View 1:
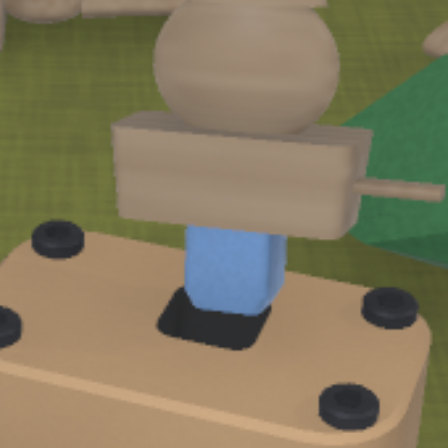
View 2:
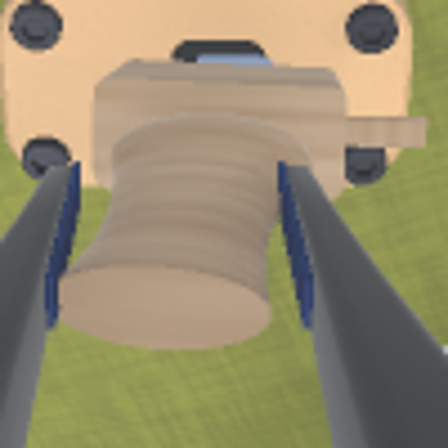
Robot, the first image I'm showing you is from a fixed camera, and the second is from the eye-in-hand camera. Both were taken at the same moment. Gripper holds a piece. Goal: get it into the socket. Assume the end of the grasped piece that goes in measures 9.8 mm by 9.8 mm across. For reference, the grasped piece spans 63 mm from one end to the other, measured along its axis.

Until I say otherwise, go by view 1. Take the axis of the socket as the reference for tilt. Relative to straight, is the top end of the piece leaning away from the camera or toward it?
It leans 18 degrees away from the camera.

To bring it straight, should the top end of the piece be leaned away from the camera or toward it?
Lean it 18 degrees toward the camera.

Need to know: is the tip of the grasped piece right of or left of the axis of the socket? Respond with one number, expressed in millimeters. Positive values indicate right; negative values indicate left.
2

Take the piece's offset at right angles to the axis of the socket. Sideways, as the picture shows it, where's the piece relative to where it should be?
Too far right

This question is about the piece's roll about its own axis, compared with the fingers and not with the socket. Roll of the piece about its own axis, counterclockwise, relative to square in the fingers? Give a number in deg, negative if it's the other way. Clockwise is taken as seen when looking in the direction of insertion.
-1
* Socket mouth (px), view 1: [214, 316]
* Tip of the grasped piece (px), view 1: [233, 303]
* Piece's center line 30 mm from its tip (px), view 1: [246, 39]
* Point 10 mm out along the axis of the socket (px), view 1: [218, 241]
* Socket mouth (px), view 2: [218, 79]
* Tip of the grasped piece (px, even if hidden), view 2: [236, 90]
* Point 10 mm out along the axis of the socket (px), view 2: [217, 125]
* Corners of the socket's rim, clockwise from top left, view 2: [172, 41], [264, 41], [262, 116], [174, 115]
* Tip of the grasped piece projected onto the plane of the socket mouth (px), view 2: [236, 80]
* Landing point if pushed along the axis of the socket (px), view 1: [232, 320]
